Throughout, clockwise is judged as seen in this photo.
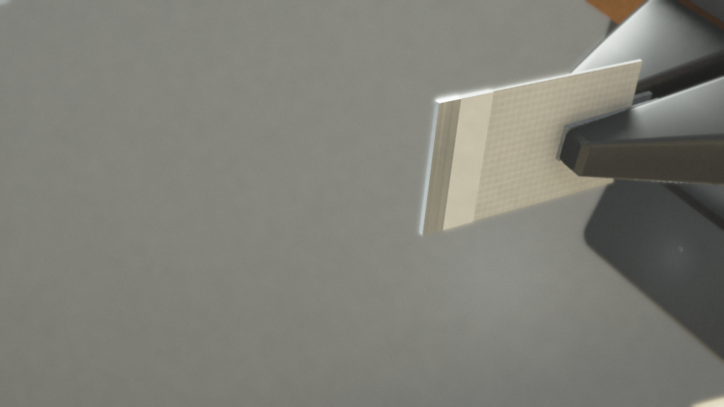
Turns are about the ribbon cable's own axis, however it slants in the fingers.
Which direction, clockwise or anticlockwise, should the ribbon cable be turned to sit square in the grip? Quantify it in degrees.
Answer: Clockwise, 7.1 degrees
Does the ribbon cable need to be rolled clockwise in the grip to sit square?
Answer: Yes
